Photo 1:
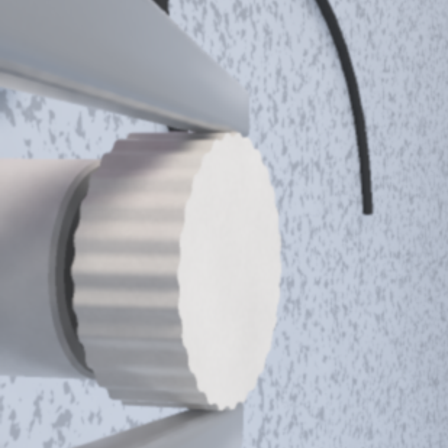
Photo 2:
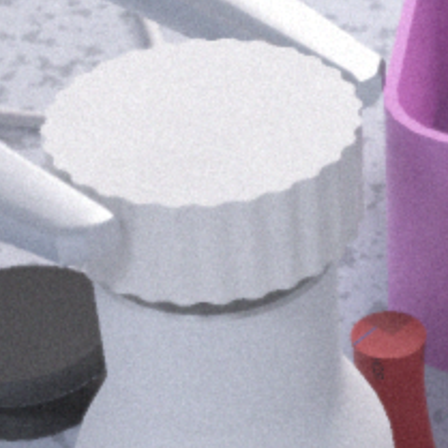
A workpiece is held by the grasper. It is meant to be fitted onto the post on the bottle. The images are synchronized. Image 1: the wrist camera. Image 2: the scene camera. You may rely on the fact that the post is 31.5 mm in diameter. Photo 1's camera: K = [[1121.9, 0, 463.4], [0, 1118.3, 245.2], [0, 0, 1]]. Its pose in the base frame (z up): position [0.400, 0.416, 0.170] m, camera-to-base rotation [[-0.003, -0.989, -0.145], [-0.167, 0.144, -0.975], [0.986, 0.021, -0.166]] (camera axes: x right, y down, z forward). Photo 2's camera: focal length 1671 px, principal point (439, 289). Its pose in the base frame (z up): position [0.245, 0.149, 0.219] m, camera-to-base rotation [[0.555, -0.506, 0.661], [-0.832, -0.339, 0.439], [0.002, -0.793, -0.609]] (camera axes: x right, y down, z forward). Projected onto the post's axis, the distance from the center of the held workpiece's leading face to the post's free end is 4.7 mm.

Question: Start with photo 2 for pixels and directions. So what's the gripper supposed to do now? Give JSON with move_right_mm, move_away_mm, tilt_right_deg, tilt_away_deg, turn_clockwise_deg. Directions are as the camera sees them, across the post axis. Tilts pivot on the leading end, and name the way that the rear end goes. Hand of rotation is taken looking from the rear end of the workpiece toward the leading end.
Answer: {"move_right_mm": -0.2, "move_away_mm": -0.2, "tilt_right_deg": 0, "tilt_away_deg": 0, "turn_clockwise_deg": 0}
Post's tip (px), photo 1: (110, 269)
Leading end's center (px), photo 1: (141, 268)
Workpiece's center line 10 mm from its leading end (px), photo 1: (208, 270)
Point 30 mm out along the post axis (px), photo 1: (313, 274)
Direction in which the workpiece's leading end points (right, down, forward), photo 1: [-0.99, -0.02, 0.17]
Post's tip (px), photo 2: (213, 242)
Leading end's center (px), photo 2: (212, 211)
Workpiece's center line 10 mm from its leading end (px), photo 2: (205, 144)
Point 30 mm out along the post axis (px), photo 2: (193, 35)
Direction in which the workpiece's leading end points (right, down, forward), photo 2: [0.00, 0.79, 0.61]
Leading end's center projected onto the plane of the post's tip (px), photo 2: (215, 241)
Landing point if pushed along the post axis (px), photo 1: (110, 267)
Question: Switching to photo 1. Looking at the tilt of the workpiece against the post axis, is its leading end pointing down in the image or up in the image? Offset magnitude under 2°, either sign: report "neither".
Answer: neither
